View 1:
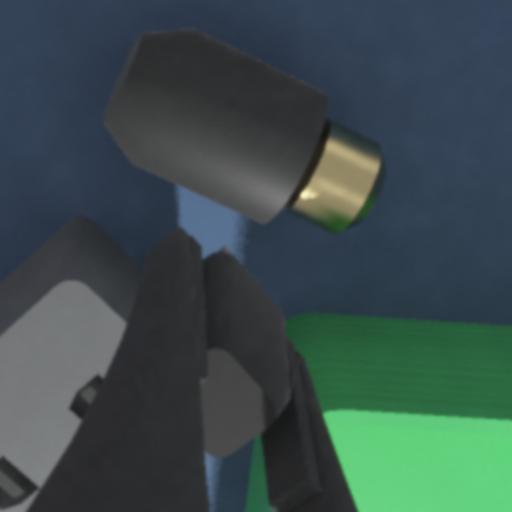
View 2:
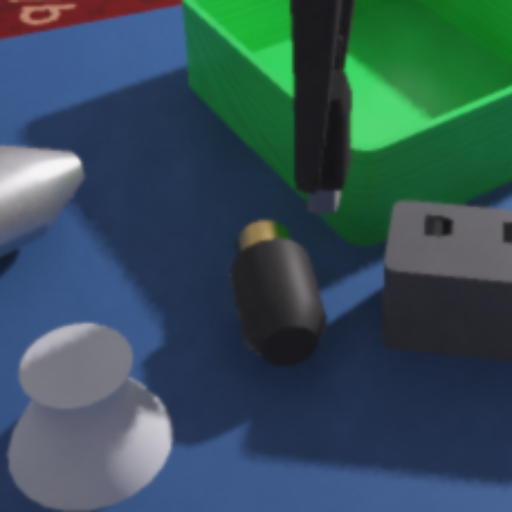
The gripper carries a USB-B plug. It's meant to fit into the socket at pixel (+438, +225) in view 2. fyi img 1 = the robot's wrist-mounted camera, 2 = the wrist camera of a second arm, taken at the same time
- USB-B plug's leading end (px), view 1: [223, 280]
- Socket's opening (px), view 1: [99, 405]
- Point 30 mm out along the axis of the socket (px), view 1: [91, 509]
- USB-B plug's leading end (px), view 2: [324, 204]
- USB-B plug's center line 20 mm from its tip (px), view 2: [324, 149]
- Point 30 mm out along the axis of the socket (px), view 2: [444, 138]
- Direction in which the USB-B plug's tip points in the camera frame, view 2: [-0.03, 0.76, 0.65]
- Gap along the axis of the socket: 8.6 mm
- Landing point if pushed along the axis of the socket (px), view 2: [324, 228]
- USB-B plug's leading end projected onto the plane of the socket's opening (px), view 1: [220, 258]

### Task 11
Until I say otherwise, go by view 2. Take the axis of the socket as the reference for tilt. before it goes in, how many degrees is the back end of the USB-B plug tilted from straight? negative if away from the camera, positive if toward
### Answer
+5°

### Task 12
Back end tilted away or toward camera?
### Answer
toward

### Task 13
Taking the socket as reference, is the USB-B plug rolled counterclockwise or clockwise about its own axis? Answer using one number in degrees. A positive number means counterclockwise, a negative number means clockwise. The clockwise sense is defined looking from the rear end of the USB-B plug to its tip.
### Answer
-2

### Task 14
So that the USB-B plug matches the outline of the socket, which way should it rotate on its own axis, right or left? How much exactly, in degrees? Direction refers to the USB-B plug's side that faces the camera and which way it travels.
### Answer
Right, 2°

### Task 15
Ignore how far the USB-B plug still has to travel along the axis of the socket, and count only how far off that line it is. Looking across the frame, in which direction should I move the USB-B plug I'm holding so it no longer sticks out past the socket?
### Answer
To the right.

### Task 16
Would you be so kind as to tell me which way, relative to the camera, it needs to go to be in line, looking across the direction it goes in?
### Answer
Away from the camera

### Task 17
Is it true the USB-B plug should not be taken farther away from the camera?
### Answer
No

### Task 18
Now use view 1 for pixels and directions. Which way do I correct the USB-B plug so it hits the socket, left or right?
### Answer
left

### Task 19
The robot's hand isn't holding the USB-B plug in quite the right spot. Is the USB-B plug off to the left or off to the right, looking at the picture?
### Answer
It's off to the right.

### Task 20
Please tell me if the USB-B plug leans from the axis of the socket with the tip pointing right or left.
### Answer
Right
